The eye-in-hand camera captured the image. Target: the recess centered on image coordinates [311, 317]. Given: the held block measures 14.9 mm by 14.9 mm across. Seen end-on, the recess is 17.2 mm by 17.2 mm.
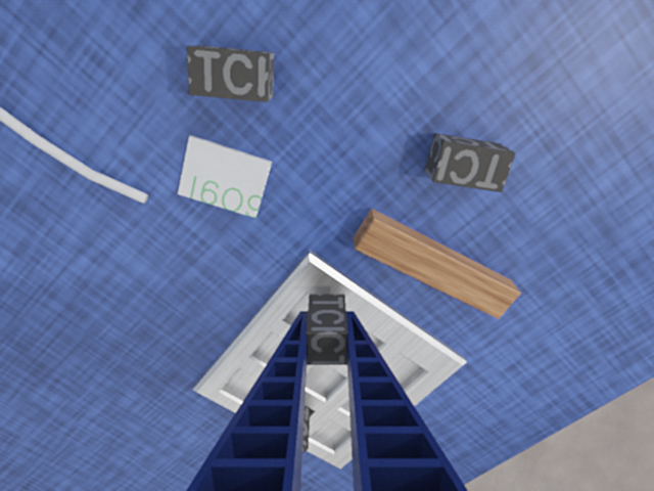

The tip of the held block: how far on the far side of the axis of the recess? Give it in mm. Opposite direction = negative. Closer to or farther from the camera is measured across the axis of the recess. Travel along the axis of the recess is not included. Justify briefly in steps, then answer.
Tip at (326, 308), recess at (311, 317)
Gap along the axis ≈ 7.9 mm
Pushed straight in, it lands at (326, 298)
Its miss has a component of 19.1 px closer to the camera
Scale that way ≈ 1.89 px/mm
Offset = 19.1 / 1.89 = 10.1 mm
Final answer: -10.1

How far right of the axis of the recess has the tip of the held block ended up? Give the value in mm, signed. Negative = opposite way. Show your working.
Tip at (326, 308), recess at (311, 317)
Gap along the axis ≈ 7.9 mm
Pushed straight in, it lands at (326, 298)
Its miss has a component of 15.0 px right
Scale that way ≈ 2.25 px/mm
Offset = 15.0 / 2.25 = 6.7 mm
Final answer: 6.7
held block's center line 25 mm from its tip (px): (326, 347)
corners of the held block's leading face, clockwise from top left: (308, 293), (345, 293), (344, 323), (309, 323)
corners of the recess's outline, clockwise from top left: (307, 294), (338, 314), (315, 338), (284, 319)
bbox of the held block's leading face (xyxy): [308, 293, 345, 323]
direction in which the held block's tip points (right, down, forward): [0.00, -0.43, 0.90]
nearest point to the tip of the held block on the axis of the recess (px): (310, 327)
